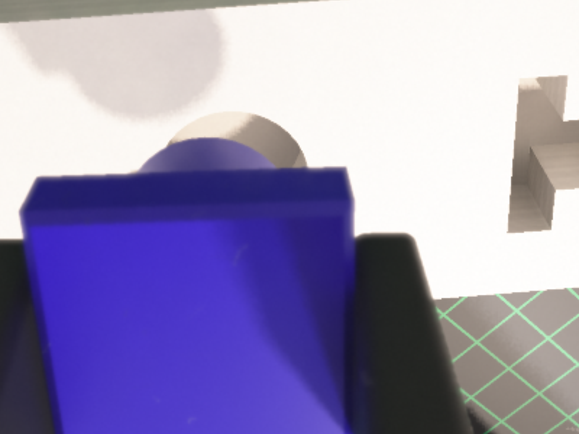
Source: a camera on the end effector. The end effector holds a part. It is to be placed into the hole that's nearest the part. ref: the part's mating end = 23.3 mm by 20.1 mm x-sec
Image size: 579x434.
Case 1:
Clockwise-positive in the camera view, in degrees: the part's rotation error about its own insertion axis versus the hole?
2°
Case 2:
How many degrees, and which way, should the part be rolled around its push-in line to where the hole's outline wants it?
2° counterclockwise.
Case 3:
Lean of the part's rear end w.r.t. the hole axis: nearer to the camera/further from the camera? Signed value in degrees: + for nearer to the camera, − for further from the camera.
7
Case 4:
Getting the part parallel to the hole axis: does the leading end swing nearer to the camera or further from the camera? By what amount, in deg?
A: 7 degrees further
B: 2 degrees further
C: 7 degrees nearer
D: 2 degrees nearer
C
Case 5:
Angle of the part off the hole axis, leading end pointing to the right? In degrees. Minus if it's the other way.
1
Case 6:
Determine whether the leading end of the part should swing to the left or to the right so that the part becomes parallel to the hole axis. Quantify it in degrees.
Left, 1 degree
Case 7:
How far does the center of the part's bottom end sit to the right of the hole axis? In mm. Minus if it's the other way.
-3.0
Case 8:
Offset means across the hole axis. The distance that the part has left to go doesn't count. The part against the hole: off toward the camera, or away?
toward the camera
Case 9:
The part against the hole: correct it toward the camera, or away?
away
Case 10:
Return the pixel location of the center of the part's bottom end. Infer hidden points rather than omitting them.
(210, 216)
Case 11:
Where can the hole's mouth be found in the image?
(233, 181)
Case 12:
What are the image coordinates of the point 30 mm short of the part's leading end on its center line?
(199, 347)
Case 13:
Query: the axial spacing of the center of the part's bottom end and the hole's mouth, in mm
18.0 mm
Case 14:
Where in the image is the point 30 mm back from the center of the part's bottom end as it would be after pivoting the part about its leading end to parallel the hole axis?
(207, 378)
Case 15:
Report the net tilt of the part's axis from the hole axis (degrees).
7 degrees
